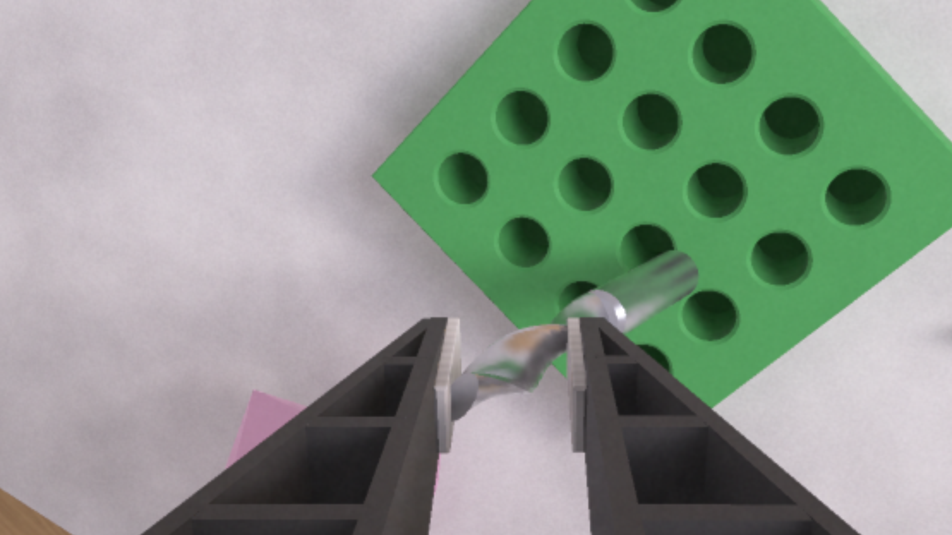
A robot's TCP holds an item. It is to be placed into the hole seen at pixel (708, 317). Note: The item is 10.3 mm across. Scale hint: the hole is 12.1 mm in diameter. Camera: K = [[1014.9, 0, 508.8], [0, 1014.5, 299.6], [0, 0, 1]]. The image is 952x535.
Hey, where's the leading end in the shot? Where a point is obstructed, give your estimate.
[677, 272]
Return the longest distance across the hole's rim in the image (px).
55 px
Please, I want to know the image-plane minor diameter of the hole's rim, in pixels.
50 px
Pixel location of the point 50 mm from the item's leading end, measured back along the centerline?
[558, 341]
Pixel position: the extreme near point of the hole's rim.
[717, 293]
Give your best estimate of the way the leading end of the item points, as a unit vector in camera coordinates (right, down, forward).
[0.55, -0.26, 0.80]
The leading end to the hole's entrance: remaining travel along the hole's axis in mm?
9.4 mm
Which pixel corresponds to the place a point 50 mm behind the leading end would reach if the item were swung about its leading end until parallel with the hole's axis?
[637, 362]
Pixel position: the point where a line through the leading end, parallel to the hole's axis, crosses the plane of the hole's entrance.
[683, 260]
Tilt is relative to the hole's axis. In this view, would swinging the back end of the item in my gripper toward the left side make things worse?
Yes
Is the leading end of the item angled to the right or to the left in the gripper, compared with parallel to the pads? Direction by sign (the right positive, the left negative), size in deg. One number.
32
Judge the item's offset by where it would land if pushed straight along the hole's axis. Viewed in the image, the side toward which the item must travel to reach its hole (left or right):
Right
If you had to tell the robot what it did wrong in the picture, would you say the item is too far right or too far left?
I'd say it's too far left.
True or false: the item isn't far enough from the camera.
True
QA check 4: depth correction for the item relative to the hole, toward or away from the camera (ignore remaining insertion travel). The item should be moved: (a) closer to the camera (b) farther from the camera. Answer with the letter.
b
